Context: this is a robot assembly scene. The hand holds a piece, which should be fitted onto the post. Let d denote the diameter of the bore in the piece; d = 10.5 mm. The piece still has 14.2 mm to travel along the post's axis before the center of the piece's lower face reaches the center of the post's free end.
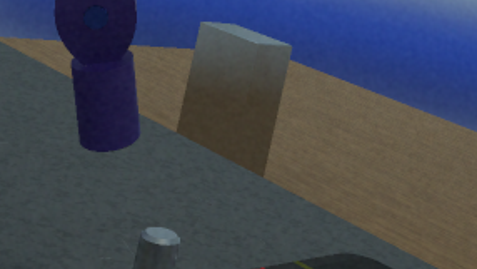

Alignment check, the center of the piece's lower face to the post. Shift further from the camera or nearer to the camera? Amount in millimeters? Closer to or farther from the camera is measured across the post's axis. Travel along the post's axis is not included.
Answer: nearer, 22.6 mm
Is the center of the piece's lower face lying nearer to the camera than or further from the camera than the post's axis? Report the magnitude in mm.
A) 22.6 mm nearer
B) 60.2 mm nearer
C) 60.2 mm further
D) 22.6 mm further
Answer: D
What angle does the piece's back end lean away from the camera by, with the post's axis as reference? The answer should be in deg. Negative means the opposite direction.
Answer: -14
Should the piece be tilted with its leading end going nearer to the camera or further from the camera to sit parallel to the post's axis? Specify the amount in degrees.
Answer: nearer, 14 degrees
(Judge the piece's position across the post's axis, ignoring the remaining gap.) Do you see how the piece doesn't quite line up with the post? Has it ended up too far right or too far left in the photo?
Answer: It's ended up too far left.
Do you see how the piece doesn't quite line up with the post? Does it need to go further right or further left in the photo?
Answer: It needs to go further right.
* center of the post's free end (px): (161, 233)
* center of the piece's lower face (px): (110, 137)
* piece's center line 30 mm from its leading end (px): (99, 29)
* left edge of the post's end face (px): (145, 230)
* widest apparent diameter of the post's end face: 32 px
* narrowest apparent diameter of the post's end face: 11 px
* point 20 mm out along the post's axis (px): (179, 151)
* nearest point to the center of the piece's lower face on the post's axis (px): (174, 174)
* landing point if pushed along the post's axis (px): (98, 191)
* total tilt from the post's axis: 21 degrees
